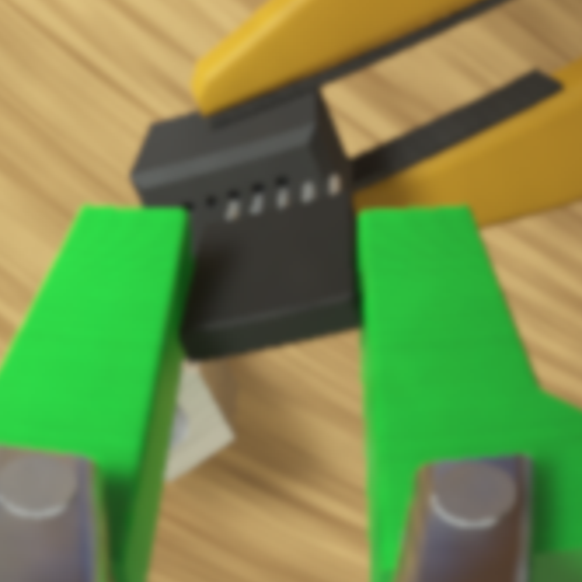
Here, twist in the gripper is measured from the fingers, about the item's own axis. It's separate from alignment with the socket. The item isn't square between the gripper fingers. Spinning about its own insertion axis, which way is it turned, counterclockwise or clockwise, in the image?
counterclockwise

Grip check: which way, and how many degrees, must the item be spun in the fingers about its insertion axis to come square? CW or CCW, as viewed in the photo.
CW 17°

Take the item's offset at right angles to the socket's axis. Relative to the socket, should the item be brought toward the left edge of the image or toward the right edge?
It should be brought toward the left edge.

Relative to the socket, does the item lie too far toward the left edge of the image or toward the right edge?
It lies too far toward the right edge.

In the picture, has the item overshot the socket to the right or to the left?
It has overshot to the right.

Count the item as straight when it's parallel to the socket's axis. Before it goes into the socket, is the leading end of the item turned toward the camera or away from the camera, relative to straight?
away

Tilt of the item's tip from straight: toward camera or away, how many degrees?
Away, 2°

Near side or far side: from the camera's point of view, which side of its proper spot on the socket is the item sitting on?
Near side

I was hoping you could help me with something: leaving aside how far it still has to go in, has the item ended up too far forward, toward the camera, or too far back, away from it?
forward

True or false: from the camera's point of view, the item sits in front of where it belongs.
True
